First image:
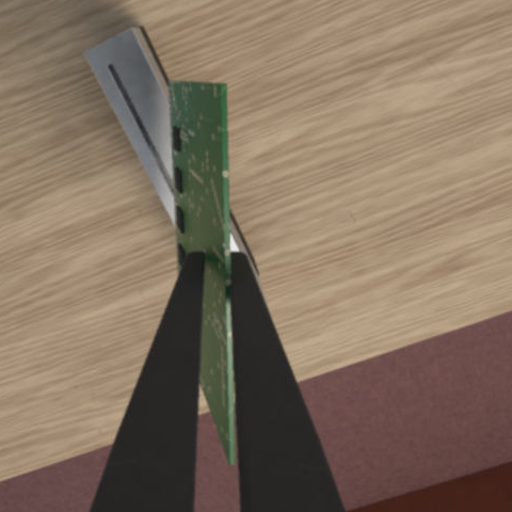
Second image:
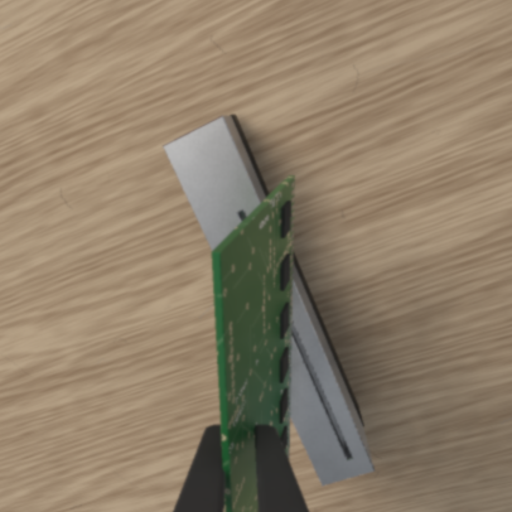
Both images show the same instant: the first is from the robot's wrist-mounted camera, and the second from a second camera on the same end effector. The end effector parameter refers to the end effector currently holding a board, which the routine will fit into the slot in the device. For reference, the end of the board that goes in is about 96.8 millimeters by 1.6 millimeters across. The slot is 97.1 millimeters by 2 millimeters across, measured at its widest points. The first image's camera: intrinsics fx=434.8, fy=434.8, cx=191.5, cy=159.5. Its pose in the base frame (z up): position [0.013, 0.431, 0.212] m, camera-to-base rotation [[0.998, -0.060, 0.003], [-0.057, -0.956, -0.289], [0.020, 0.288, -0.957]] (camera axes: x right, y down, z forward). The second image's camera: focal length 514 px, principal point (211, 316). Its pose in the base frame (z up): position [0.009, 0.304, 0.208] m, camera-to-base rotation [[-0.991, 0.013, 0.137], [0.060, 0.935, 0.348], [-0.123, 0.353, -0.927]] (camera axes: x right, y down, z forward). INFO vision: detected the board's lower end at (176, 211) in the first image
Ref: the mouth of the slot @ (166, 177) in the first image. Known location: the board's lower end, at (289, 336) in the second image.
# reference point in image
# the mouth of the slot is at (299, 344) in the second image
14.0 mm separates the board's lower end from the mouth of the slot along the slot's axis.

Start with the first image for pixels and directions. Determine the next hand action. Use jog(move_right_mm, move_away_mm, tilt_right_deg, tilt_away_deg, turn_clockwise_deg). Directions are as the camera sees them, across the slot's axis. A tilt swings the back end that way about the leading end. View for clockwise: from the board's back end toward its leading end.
jog(-4.6, -8.4, -11, 7, -23)
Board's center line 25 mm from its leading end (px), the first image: (191, 234)
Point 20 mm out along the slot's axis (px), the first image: (164, 195)
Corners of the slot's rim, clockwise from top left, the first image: (109, 71), (114, 69), (216, 269), (212, 270)
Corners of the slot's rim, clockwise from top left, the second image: (240, 219), (246, 216), (350, 453), (345, 455)
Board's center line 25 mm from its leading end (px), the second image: (270, 380)
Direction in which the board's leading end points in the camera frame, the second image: [0.32, -0.43, 0.84]
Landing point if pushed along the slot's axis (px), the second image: (288, 320)
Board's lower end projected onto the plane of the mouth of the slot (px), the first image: (177, 197)

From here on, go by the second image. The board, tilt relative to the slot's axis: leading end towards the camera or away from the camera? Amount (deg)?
4° towards

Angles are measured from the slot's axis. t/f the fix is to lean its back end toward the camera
true

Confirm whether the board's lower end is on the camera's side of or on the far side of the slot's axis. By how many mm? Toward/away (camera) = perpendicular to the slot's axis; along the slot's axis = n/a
9.1 mm to the camera's side

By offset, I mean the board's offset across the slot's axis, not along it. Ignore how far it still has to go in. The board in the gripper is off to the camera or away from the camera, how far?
To the camera, 9.1 mm.
